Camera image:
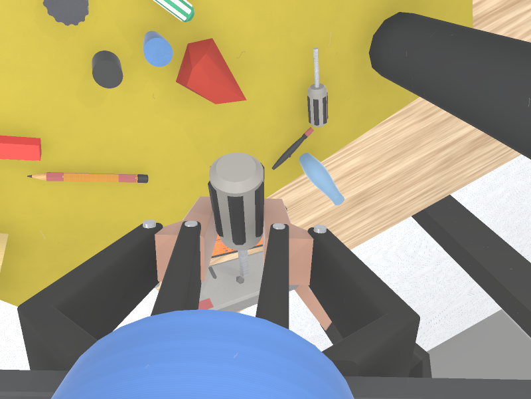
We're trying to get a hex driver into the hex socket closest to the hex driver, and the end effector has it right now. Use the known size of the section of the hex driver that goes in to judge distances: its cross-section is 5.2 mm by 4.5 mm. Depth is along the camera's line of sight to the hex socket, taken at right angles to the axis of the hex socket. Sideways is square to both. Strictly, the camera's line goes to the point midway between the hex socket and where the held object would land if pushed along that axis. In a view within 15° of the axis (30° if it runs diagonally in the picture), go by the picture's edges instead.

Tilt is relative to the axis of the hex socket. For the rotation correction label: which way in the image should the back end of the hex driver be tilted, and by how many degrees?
Right, 15°
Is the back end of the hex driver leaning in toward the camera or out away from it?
toward
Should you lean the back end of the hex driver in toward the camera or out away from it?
away
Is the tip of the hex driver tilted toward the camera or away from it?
away
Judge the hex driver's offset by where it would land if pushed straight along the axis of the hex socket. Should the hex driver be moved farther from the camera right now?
No
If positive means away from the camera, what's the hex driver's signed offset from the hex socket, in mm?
+3 mm
